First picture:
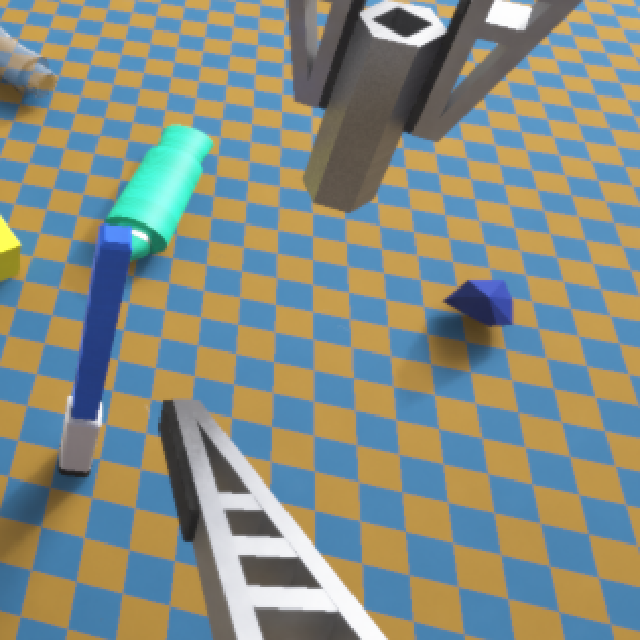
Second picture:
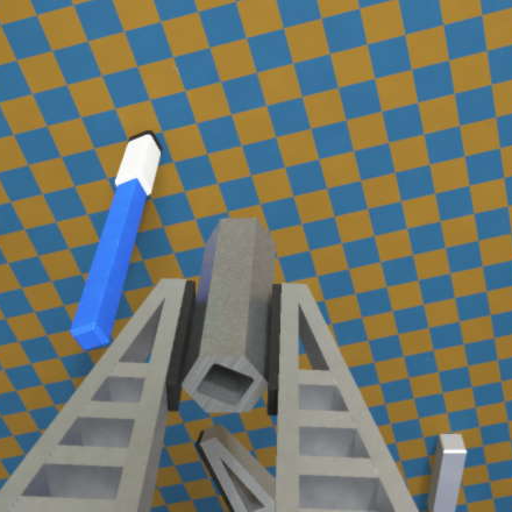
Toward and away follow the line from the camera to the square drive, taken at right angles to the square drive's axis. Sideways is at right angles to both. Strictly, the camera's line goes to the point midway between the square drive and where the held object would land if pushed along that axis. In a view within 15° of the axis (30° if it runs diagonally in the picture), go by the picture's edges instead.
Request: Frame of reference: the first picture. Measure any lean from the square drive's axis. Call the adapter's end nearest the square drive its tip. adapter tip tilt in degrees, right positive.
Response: 2
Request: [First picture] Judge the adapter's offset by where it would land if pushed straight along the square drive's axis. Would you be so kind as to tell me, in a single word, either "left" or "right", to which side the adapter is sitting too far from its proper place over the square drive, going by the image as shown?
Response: right
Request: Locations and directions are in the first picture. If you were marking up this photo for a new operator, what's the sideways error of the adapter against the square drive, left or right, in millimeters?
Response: Right, 36.0 mm
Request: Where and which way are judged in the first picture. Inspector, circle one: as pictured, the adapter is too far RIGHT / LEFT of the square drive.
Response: Right
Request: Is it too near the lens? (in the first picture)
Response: No
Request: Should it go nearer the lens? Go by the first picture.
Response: Yes
